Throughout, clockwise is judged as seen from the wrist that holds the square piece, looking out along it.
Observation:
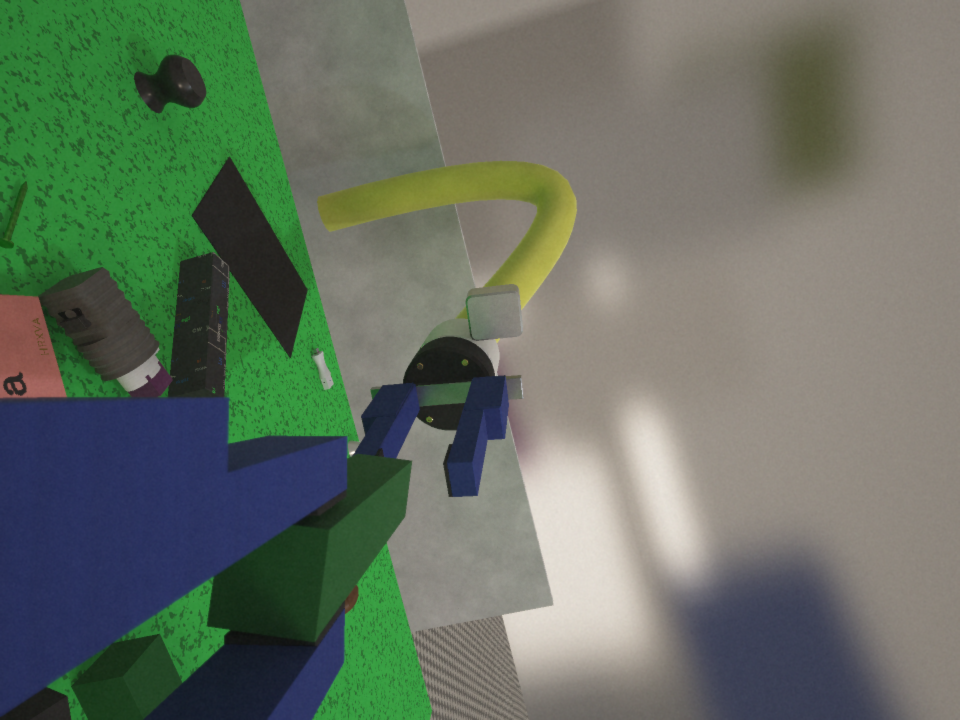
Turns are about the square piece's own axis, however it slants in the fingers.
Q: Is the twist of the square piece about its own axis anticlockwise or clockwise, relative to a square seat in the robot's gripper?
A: Clockwise
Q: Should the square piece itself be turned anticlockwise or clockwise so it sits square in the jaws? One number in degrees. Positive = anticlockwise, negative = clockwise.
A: 7
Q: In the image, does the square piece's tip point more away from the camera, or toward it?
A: Away
